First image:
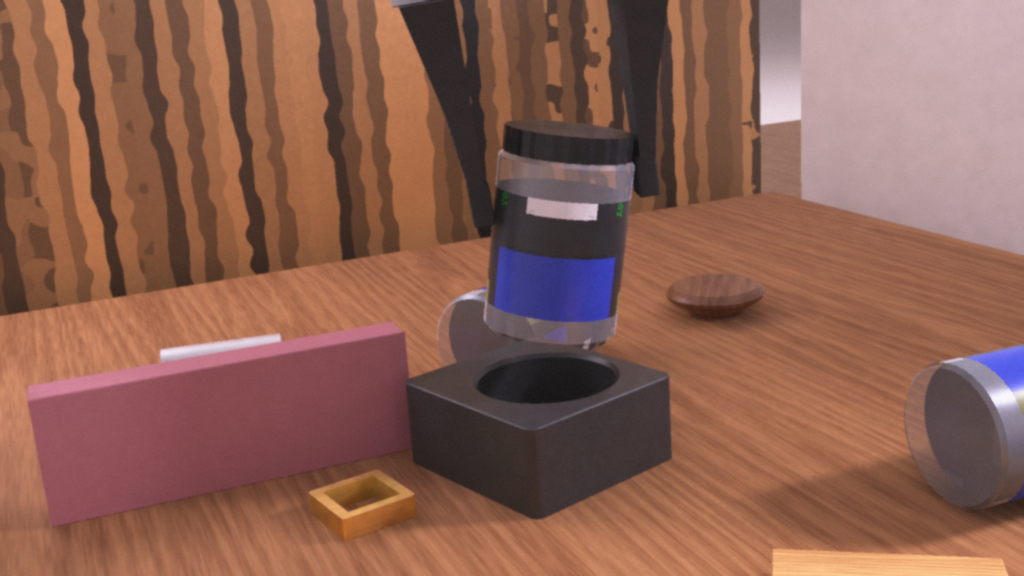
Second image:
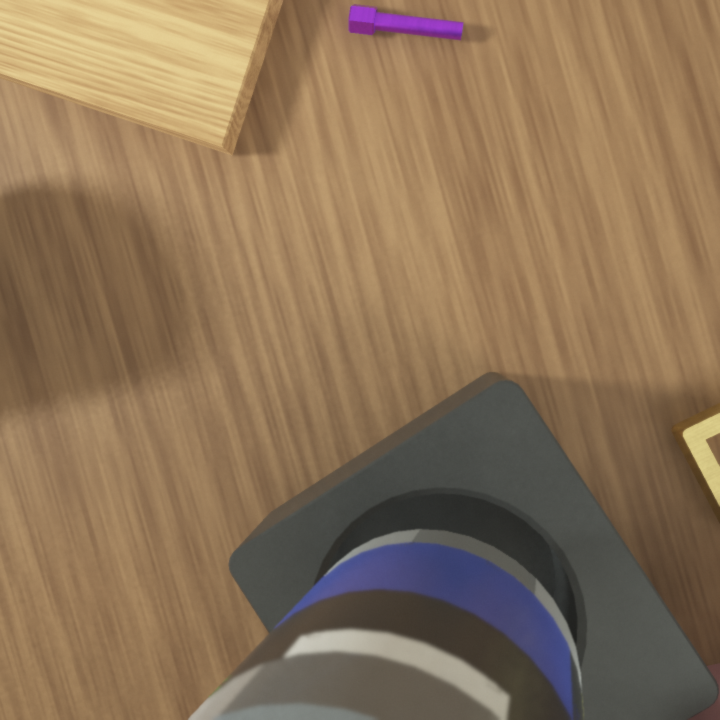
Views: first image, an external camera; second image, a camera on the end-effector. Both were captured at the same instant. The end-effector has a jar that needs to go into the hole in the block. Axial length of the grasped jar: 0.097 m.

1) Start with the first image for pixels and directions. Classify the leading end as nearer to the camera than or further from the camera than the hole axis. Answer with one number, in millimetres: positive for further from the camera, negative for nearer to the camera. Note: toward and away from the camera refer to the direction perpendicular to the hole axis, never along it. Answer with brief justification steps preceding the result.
The first image: leading end at (549, 328), hole at (546, 376)
The second image: leading end at (434, 666), hole at (445, 624)
Let g be the gap along the axis, d the offset away from the first image's camera, and s the offset to the right in the first image
s ≈ 2.9 mm
In the first image it looks 23.4 mm out along the axis: 0.94 g + 0.34 d = 23.4
In the second image it looks 8.9 mm out along the axis: 0.37 g + 0.92 d - 0.16 s = 8.9
Solving: g = 24.8 mm, d = 0.2 mm
Answer: +0.2
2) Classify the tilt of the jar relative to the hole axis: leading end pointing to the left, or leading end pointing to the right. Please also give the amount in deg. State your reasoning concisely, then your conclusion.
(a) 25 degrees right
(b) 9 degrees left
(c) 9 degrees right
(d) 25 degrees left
Leading end at (549, 328)
50 mm back along its center line: (559, 227)
If it were straight, that would be at (542, 227)
The difference has a component of 16.5 px to the right
At about 2.1 px/mm, that's 16.5 / 2.1 = 7.9 mm
Its back end leans asin(7.9 / 50) = 9° that way, so its leading end points to the left
Answer: b
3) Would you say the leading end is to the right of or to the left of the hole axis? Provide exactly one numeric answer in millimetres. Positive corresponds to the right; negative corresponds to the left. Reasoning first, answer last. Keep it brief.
Leading end at (549, 328), hole at (546, 376)
Gap along the axis ≈ 24.8 mm
Pushed straight in, it lands at (552, 375)
Its miss has a component of 5.9 px to the right
Scale that way ≈ 2.03 px/mm
Offset = 5.9 / 2.03 = 2.9 mm
Answer: +2.9
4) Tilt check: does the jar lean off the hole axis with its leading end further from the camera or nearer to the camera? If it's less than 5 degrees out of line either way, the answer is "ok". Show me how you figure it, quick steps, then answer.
If it were straight, the jar would be seen about 72° from end-on
It's seen about 74° from end-on
Its back end leans 74 - 72 = 2° further from the camera, so its leading end points nearer to the camera
Answer: ok
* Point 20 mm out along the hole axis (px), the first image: (543, 338)
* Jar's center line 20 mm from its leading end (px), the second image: (418, 709)
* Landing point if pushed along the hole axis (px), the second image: (434, 624)
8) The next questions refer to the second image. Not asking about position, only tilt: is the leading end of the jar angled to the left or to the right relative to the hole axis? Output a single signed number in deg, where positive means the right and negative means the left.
+9
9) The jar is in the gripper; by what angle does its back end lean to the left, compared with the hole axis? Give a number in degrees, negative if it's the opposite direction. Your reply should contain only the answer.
+9
